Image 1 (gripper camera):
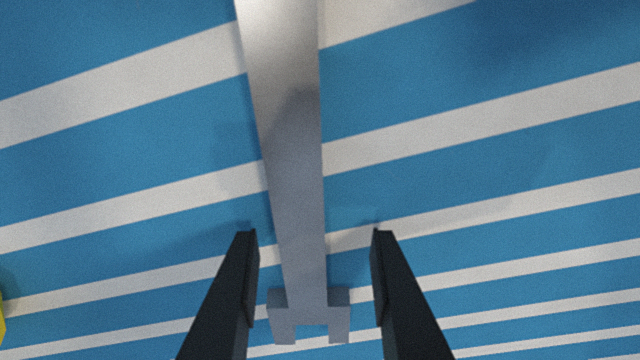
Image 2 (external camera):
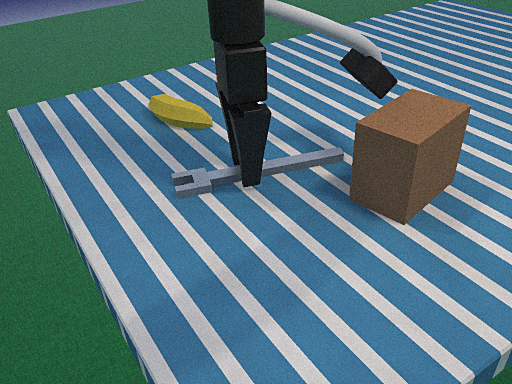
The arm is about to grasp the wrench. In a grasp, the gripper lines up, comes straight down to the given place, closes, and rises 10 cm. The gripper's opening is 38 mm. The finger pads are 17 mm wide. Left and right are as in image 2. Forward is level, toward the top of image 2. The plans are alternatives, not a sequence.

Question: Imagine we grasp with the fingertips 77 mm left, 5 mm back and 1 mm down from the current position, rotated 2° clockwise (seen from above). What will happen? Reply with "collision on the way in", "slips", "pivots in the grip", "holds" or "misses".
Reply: collision on the way in

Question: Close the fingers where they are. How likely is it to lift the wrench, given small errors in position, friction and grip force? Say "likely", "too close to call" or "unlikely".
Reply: likely

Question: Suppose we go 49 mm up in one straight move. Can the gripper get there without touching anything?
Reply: Yes.

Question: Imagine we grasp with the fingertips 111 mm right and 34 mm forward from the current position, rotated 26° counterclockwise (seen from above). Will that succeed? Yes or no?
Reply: No

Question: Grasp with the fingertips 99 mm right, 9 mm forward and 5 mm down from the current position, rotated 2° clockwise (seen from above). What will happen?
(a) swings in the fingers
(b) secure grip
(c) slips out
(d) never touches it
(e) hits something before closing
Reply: e

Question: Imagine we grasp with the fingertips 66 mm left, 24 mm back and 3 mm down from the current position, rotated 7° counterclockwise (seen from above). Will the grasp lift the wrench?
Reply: No

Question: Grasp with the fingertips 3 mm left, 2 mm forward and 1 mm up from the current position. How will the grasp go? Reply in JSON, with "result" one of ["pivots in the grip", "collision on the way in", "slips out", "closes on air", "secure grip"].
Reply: {"result": "secure grip"}

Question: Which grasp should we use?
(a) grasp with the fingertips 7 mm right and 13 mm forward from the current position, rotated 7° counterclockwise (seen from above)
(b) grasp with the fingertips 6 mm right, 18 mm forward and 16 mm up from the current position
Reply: (a)

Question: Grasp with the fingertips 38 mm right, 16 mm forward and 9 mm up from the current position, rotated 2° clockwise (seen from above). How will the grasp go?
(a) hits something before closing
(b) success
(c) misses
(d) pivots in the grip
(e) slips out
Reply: c

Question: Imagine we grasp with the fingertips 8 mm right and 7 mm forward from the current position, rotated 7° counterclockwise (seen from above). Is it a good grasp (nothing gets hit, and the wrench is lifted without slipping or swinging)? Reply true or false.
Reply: true
